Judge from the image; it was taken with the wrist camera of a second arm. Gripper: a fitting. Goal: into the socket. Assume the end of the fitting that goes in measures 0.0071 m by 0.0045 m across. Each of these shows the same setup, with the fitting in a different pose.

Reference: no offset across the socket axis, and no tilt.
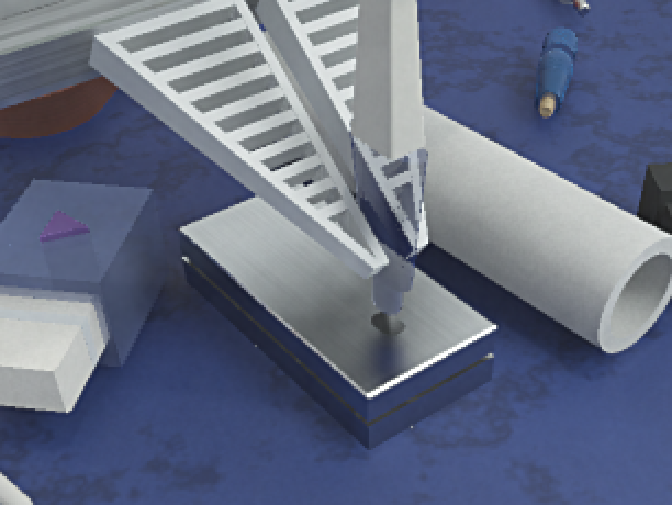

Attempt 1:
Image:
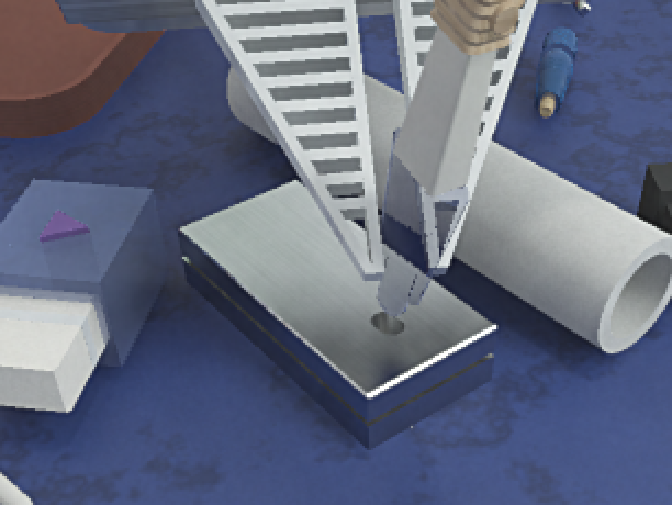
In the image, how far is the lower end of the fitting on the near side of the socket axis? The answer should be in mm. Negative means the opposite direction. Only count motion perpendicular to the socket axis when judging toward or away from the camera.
3.7

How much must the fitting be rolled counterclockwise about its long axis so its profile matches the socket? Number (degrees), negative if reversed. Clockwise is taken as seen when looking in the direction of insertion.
4.3

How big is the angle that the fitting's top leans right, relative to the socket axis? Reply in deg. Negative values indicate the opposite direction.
10.2

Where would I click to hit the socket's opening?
(387, 323)

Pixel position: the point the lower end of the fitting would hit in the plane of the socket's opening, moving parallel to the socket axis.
(390, 335)

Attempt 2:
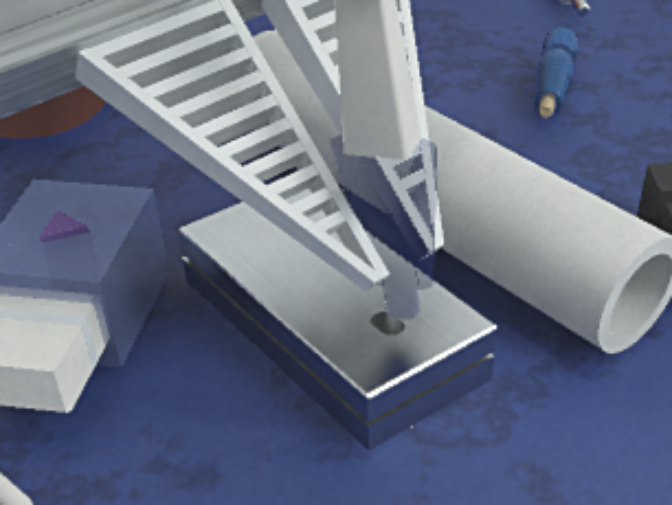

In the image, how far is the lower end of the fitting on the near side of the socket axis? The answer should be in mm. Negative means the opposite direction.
3.6

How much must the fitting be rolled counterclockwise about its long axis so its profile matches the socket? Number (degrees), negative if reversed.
-31.2

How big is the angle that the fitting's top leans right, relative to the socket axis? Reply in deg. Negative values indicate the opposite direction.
-6.3

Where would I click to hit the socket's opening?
(387, 323)

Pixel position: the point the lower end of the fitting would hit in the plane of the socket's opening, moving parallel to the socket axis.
(403, 334)

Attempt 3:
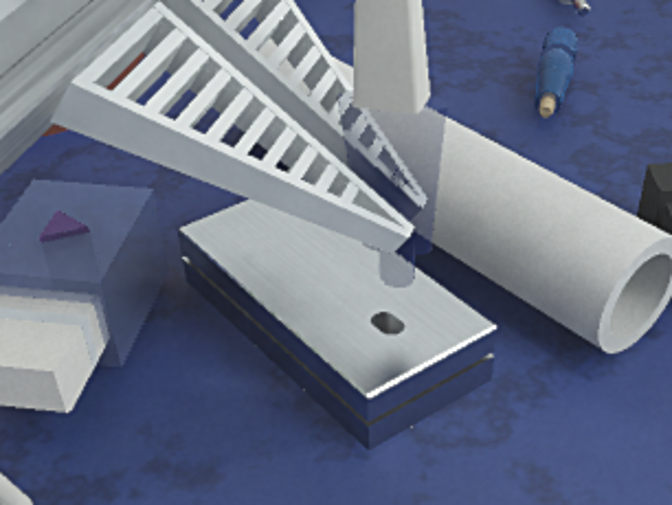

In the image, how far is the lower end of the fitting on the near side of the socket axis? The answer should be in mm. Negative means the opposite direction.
0.5

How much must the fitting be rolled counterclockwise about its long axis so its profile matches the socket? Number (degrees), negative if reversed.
-34.9

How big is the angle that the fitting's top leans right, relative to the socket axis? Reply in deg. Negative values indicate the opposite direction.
-2.0

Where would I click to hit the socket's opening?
(387, 323)

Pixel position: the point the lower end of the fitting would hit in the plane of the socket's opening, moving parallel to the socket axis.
(397, 325)

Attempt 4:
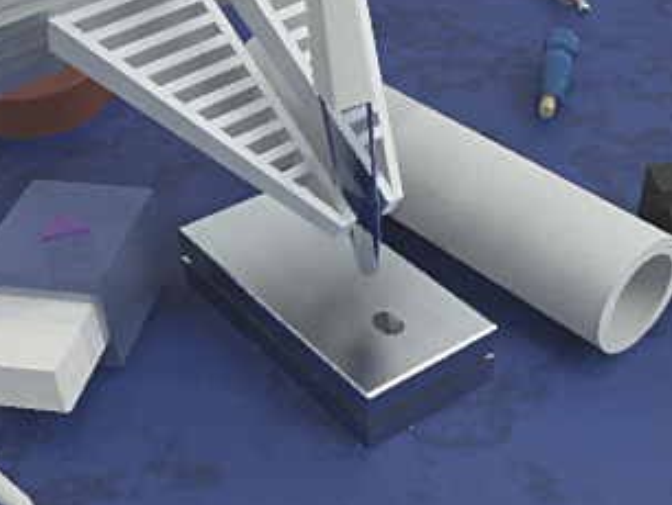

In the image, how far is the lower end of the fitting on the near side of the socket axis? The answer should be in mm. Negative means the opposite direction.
-5.0

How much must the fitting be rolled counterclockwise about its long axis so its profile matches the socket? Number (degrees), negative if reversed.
17.7

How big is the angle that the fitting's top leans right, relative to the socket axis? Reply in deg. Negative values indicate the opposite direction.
-5.7

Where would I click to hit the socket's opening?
(387, 323)

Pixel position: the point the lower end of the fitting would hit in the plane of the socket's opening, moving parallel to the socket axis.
(368, 308)

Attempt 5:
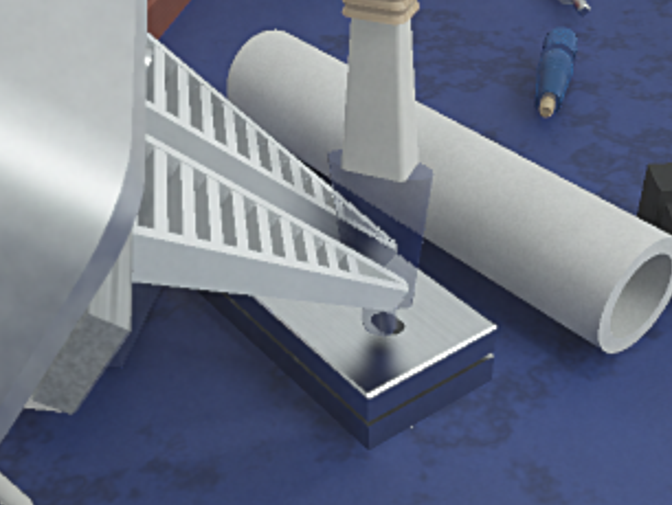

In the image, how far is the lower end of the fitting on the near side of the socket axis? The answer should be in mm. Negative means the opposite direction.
4.1

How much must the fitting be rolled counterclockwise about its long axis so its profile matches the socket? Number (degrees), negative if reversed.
-30.2

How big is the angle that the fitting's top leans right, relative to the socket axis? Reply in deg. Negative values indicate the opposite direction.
0.6

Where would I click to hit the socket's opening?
(387, 323)

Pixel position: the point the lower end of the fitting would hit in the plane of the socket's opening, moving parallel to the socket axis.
(379, 336)

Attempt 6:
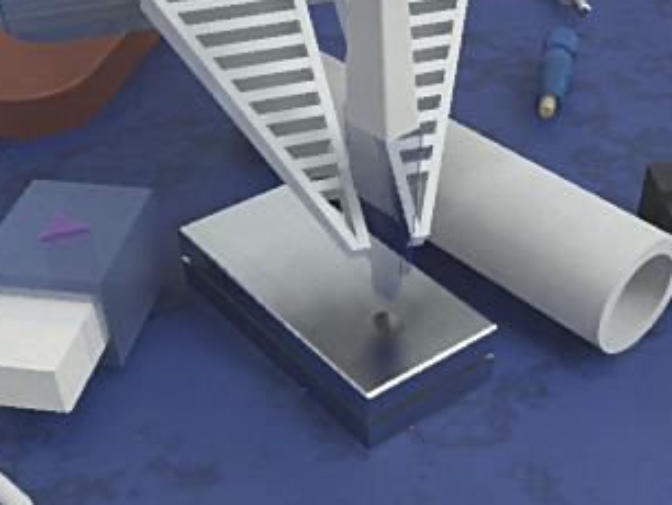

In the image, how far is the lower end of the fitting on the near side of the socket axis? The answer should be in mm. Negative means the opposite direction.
-2.3

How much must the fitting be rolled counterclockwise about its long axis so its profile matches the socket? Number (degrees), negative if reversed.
-2.5

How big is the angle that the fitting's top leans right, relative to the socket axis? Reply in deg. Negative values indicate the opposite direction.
-1.3

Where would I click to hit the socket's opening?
(387, 323)

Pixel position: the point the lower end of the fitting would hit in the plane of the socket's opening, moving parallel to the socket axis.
(386, 316)

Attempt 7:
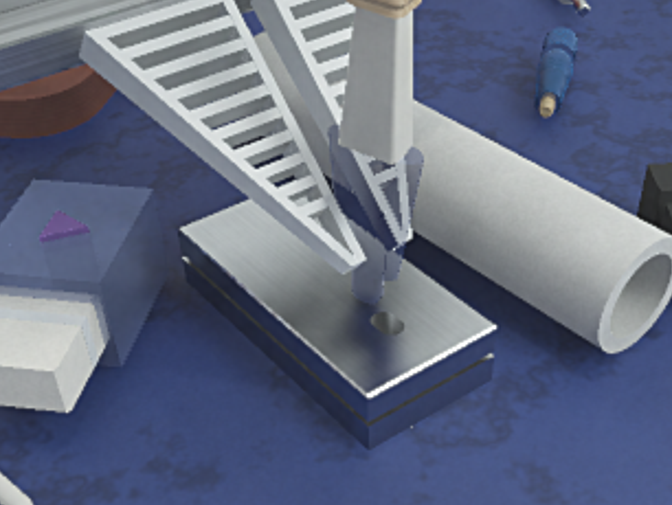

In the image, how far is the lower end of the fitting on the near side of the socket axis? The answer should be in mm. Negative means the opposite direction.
-8.5

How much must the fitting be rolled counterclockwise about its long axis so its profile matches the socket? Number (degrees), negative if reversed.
-22.8

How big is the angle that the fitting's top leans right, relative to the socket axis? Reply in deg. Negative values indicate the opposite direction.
3.3

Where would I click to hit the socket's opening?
(387, 323)

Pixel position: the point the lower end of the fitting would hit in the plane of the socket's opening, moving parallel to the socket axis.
(366, 298)
